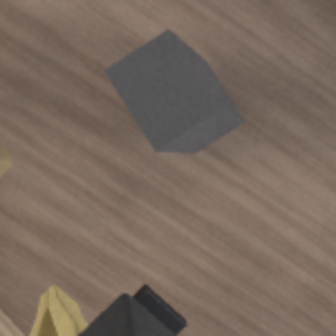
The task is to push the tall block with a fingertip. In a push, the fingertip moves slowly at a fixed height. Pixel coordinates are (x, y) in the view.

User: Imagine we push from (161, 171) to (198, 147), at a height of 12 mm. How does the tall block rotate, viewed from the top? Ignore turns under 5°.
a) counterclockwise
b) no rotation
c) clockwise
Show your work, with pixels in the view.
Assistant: In the view, it goes mostly right.
The center of mass is at (184, 99). Projected to the push's height, it's at (197, 105).
The push's line passes below the center of mass.
Pushing right, below the center of mass, turns it counterclockwise.
Answer: a
